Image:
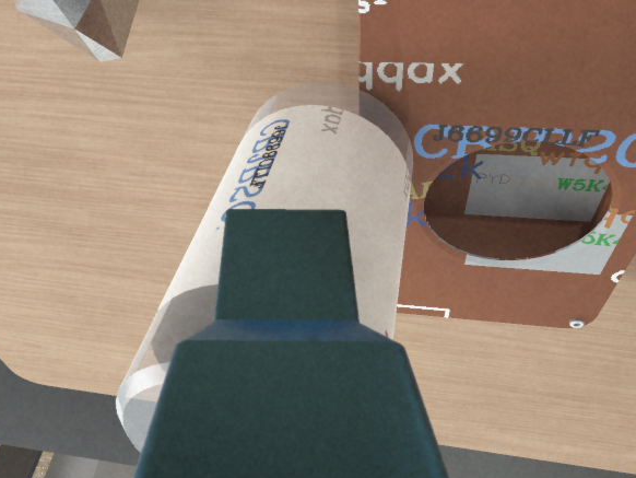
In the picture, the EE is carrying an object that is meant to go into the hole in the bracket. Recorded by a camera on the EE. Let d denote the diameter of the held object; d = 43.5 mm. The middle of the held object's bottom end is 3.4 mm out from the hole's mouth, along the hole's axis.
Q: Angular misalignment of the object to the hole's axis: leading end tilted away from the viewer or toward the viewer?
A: away
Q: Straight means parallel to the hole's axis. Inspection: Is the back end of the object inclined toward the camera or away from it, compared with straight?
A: The back end is inclined 9° toward the camera.
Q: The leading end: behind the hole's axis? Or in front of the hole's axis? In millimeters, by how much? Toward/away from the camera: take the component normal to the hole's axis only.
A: in front, 22.9 mm
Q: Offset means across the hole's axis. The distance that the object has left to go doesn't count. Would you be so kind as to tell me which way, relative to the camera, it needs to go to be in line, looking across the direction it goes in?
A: Away from the camera
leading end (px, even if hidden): [328, 155]
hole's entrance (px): [513, 209]
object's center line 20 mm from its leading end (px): [314, 203]
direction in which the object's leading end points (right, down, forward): [0.22, -0.68, 0.70]
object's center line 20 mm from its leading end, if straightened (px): [317, 213]
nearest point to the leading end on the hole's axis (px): [514, 219]
